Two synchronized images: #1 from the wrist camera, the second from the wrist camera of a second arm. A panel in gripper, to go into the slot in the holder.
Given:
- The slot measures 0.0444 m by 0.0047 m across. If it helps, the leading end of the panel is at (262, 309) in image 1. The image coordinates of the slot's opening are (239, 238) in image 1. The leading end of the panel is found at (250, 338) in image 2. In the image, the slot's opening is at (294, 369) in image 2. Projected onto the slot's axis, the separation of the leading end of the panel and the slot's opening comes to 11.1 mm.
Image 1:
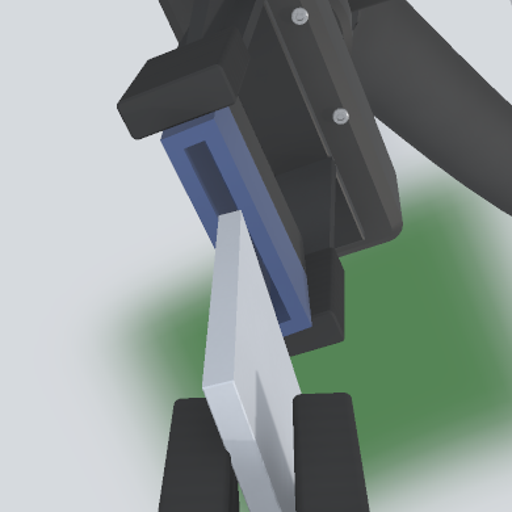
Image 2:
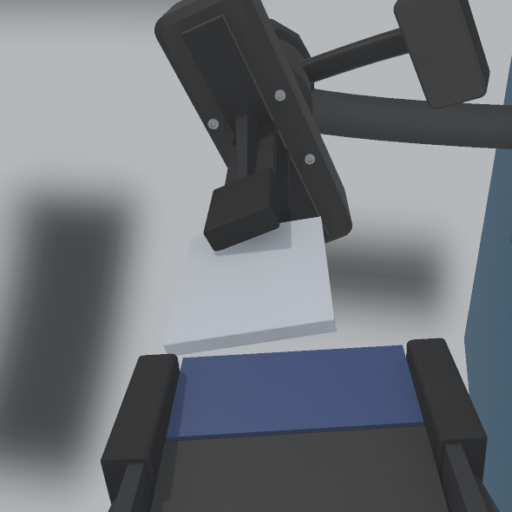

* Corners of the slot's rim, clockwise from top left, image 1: (183, 149), (205, 140), (291, 319), (271, 326)
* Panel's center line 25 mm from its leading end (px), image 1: (263, 389)
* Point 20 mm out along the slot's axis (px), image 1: (237, 288)
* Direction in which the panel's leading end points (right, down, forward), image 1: [-0.02, -0.39, 0.92]
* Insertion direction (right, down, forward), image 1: [-0.02, -0.39, 0.92]
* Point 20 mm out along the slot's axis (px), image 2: (292, 314)
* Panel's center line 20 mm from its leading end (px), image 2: (253, 290)
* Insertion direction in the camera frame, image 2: [0.04, 0.47, -0.88]
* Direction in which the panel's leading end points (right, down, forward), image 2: [0.04, 0.47, -0.88]
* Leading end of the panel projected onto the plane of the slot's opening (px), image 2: (247, 371)
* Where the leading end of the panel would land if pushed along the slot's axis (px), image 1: (262, 280)
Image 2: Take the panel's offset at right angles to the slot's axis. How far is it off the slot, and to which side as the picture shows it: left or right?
11.0 mm to the left
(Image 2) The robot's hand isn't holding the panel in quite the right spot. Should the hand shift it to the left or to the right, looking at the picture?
It should shift it to the right.
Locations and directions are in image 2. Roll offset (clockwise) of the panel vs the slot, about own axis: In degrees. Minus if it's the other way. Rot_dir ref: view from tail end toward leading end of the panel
+7
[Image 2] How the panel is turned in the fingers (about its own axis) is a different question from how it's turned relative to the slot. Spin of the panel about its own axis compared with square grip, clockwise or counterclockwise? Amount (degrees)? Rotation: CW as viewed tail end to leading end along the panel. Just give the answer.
14 degrees counterclockwise
